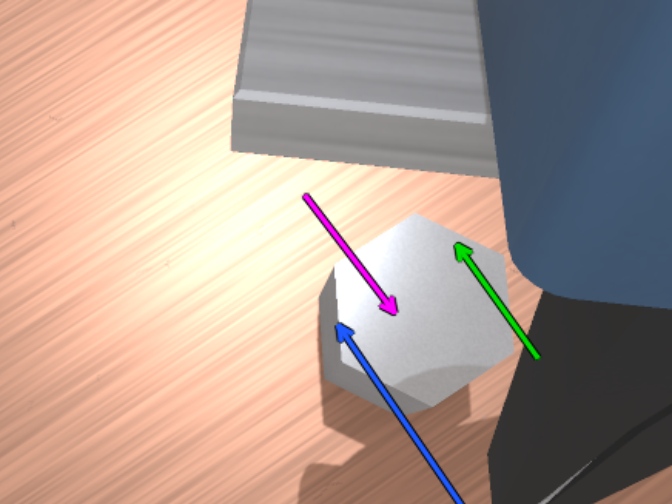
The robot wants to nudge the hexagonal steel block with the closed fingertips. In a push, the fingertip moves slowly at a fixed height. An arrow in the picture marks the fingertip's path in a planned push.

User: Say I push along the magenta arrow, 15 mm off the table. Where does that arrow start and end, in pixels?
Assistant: From (305, 196) to (394, 312)

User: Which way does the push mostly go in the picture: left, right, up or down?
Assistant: down

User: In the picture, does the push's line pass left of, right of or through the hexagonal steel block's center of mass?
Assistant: Through it

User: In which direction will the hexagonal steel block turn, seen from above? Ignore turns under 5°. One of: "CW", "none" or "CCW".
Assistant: none
